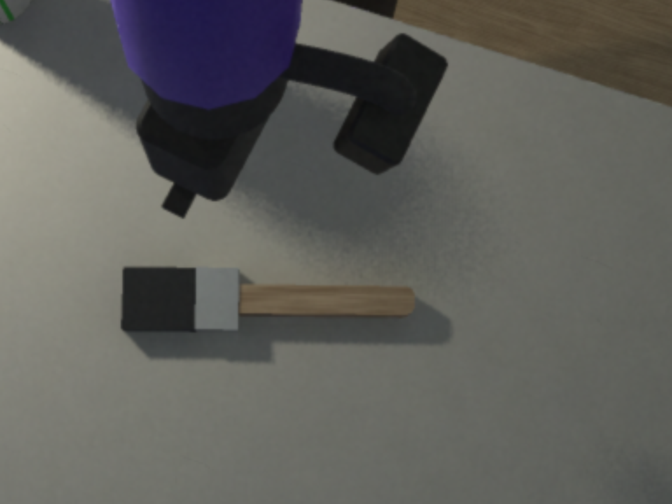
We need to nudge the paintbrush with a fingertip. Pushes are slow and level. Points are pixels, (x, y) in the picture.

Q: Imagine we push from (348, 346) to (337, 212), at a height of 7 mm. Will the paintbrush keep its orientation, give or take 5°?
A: No

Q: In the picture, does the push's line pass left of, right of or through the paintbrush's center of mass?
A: Right of it

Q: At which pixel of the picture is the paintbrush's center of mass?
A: (244, 300)

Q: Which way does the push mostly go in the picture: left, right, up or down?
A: up
